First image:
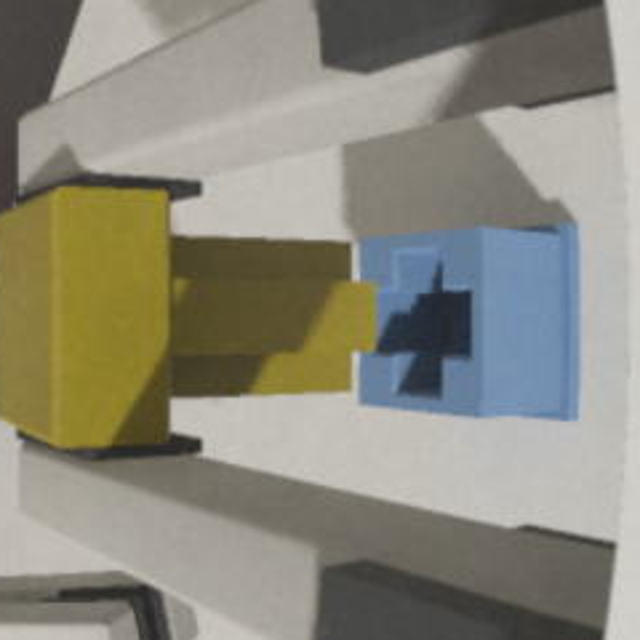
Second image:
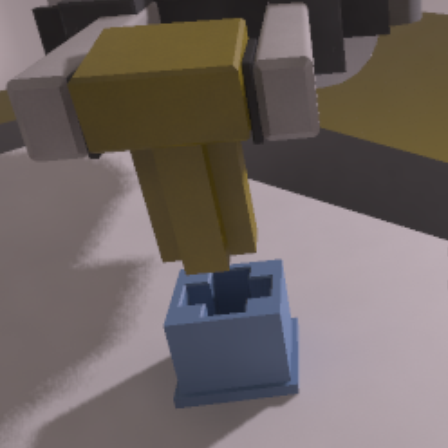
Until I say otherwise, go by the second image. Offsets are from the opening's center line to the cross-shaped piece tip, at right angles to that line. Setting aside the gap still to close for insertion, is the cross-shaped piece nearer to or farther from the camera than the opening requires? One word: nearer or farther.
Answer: nearer

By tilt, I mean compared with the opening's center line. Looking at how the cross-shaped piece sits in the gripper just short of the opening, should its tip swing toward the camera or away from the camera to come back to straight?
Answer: Its tip should swing 7° toward the camera.

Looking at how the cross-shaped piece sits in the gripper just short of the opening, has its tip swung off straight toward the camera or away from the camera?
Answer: Its tip has swung 7° away from the camera.

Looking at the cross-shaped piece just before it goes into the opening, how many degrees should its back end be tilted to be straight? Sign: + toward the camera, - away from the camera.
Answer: -7°

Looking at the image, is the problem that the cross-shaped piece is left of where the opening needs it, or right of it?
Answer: It's left of it.

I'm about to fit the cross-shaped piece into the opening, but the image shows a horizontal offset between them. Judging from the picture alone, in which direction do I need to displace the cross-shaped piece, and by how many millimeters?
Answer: Right, 1.8 mm.
